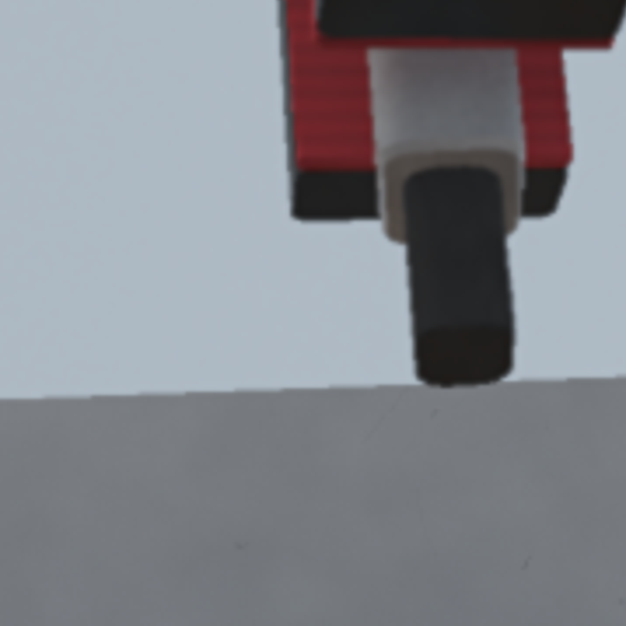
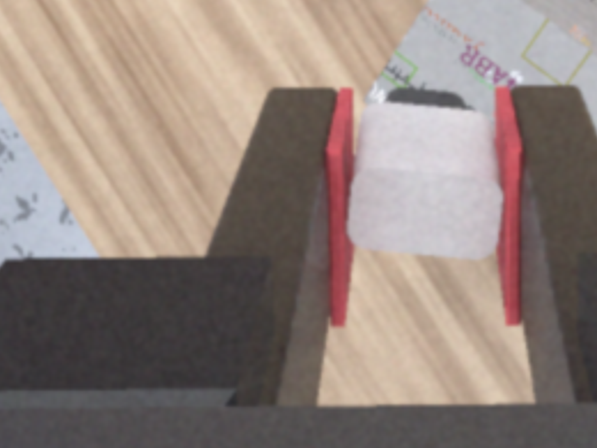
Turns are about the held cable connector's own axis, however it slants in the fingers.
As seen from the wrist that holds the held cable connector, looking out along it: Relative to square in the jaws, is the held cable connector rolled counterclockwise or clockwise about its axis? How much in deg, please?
Clockwise, 6°
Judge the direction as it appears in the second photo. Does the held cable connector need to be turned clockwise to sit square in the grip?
No
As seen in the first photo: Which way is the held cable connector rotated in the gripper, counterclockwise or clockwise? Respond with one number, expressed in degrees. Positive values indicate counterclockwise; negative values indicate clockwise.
6
